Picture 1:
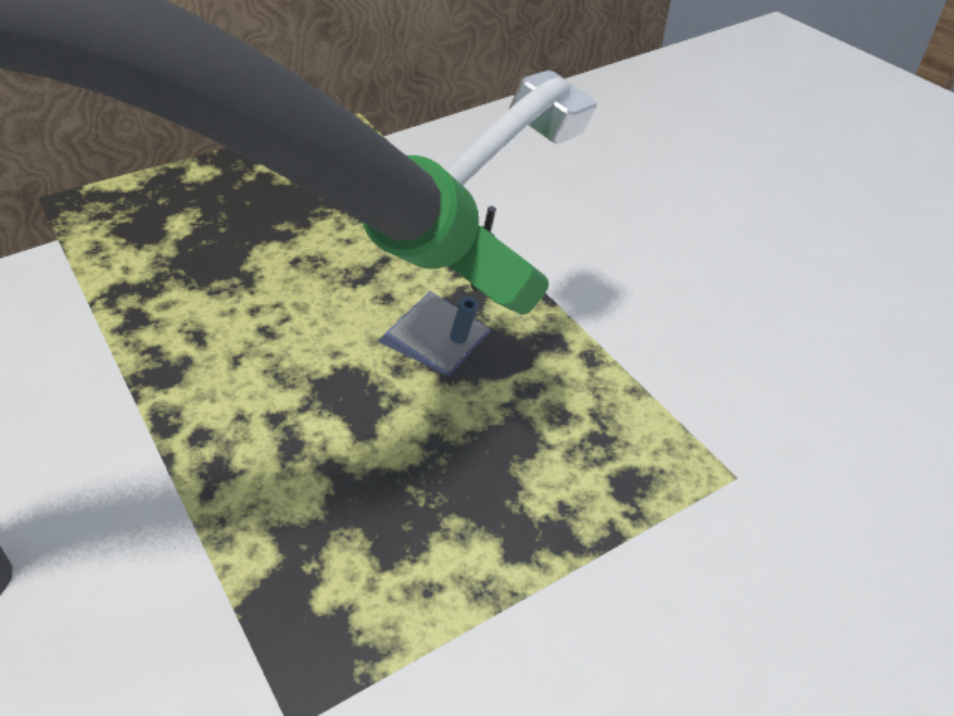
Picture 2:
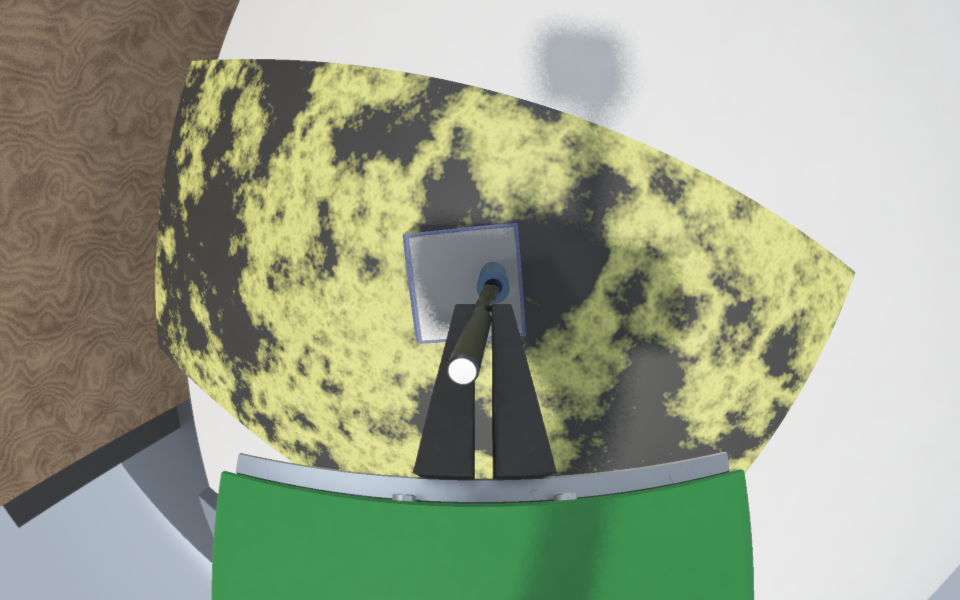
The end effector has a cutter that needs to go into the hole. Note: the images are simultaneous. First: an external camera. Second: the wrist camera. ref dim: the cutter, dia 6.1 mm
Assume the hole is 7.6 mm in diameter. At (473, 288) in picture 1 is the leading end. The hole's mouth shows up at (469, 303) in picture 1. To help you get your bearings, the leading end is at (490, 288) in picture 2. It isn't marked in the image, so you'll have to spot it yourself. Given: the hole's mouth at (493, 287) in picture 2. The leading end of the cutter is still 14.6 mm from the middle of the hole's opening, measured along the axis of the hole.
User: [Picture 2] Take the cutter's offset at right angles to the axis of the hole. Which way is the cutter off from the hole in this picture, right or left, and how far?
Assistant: Left, 0.9 mm
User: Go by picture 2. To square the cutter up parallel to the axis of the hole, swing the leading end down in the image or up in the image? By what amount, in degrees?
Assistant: down, 1°
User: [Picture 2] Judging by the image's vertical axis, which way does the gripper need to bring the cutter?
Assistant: Down
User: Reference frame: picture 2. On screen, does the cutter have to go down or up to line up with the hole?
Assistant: Down
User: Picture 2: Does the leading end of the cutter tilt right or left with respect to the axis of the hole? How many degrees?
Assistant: right, 3°
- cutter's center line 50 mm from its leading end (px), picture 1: (485, 238)
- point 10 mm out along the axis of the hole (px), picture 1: (471, 294)
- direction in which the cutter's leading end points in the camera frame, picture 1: [-0.16, 0.64, 0.75]
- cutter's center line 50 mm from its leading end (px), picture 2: (477, 326)
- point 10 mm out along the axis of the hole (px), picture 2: (493, 291)
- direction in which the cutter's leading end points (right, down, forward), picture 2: [0.10, -0.22, 0.97]
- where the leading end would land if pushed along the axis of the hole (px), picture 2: (491, 282)
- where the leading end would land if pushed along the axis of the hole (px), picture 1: (469, 301)
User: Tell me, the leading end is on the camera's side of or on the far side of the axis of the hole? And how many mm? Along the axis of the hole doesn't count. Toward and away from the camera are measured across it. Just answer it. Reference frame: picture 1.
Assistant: far side, 2.3 mm
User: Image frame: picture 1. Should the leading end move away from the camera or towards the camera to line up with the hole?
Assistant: towards
